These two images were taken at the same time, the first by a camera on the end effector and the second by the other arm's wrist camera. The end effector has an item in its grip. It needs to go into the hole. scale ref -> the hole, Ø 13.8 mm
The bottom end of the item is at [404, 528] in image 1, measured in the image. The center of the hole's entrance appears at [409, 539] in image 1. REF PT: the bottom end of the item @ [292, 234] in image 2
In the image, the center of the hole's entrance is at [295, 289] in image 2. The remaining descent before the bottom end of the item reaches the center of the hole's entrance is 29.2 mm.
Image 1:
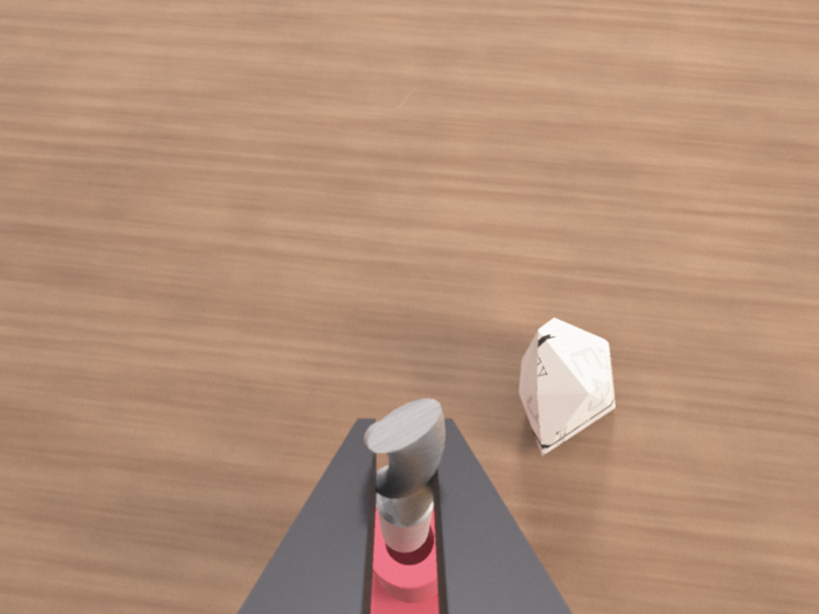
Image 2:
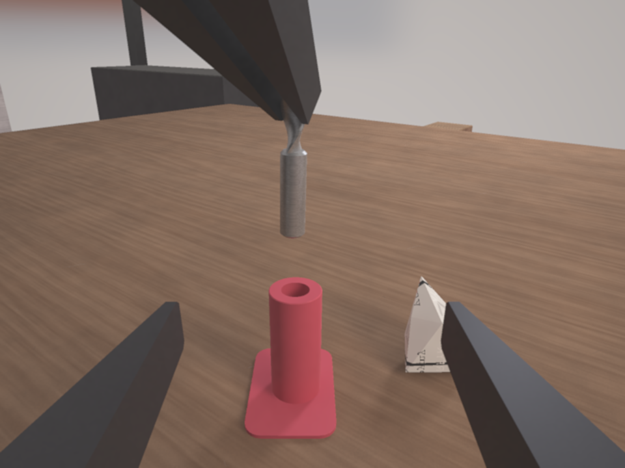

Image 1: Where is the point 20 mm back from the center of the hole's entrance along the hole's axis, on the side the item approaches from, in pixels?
[407, 527]

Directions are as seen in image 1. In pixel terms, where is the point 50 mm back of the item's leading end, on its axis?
[404, 482]

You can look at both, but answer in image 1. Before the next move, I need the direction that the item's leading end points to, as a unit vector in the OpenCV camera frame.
[0.00, 0.43, 0.90]

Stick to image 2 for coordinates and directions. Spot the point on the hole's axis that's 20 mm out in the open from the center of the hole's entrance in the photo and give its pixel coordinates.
[295, 251]

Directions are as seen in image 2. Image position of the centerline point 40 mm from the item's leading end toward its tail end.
[293, 146]

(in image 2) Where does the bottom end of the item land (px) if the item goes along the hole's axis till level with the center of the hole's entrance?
[292, 290]

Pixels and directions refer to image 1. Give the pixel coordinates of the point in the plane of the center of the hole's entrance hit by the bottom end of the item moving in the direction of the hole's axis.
[407, 545]

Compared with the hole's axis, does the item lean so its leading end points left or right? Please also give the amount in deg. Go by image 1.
Left, 1°

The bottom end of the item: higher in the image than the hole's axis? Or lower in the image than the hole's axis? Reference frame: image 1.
Lower

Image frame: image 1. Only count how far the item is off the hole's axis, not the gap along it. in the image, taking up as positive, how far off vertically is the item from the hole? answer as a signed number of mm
-1.6 mm

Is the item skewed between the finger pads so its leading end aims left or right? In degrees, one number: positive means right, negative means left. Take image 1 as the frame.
0

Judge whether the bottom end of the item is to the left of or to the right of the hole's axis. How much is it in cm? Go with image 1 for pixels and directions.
Left, 0.05 cm

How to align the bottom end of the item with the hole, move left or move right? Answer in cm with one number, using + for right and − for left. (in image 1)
0.05

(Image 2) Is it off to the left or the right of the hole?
left

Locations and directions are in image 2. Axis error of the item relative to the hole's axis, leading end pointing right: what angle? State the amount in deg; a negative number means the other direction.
-1
